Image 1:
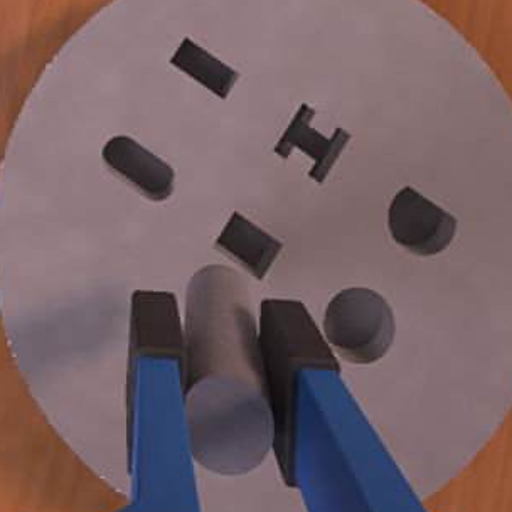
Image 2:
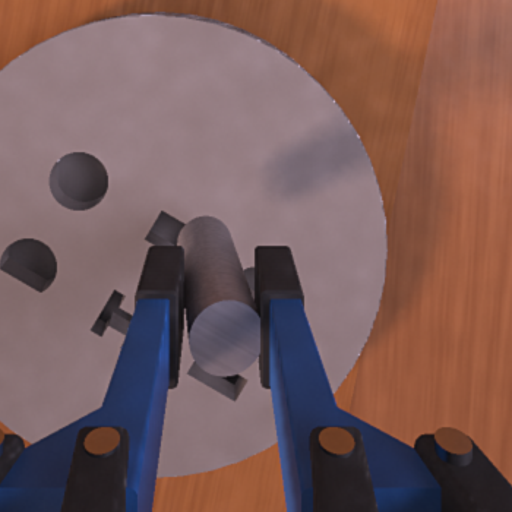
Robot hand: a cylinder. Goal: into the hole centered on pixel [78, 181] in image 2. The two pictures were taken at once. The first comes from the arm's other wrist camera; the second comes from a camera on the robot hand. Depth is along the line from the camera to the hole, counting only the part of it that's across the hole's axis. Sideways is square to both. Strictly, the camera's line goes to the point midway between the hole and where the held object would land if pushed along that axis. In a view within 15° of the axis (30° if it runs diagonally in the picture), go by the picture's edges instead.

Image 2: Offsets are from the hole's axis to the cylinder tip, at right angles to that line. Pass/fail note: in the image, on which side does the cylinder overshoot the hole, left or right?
Right
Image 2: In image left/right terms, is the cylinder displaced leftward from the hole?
No
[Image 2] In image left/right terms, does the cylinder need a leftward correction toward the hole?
Yes
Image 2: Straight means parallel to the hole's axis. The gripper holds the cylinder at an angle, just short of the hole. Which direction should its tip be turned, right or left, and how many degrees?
Right, 6 degrees
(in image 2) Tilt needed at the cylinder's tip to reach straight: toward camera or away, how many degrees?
Toward, 4°
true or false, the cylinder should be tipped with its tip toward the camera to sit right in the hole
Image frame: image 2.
true
